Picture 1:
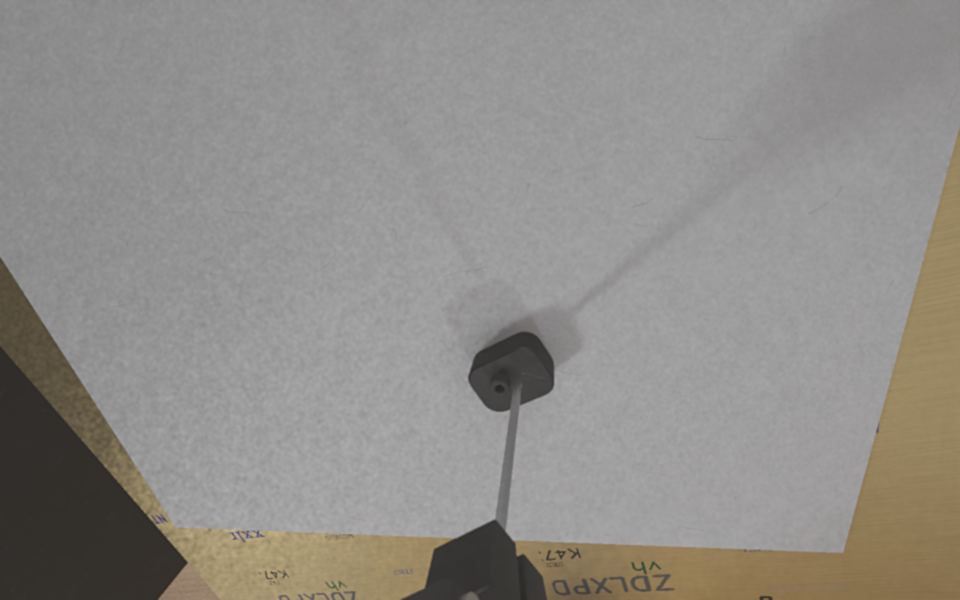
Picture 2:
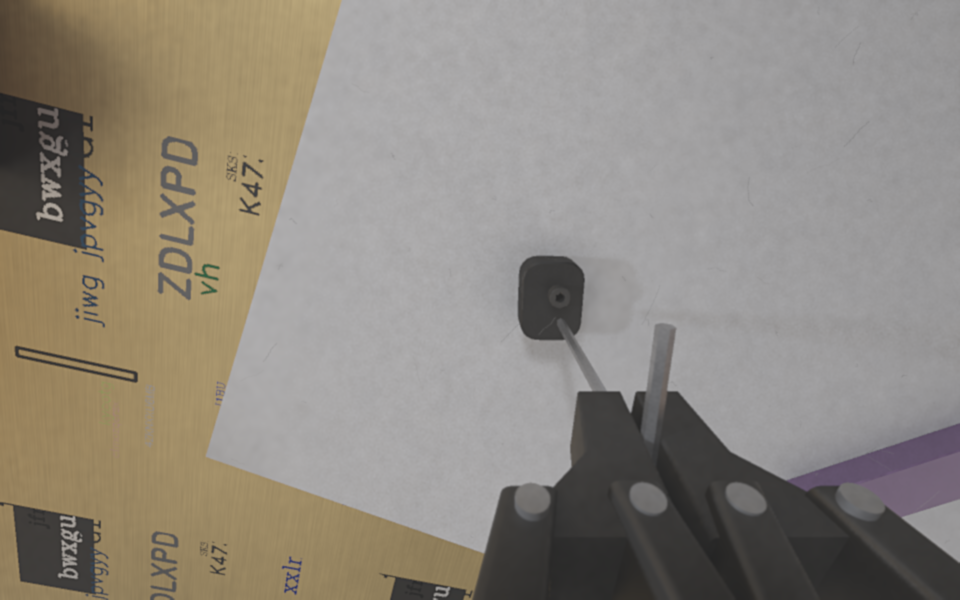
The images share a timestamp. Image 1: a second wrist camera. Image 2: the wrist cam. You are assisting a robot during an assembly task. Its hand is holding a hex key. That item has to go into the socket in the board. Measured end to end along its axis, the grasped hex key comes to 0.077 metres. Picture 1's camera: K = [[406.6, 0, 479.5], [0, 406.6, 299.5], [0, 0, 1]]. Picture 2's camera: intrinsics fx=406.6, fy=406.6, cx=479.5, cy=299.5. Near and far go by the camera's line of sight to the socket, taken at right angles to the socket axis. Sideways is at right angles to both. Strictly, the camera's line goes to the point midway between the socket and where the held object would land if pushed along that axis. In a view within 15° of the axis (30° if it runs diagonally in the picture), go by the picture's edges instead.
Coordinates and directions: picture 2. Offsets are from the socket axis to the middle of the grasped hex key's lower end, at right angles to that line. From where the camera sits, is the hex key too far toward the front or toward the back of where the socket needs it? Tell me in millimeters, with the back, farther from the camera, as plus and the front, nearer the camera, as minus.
+7 mm
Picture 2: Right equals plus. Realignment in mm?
4 mm
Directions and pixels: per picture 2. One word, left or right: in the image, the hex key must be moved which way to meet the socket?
right
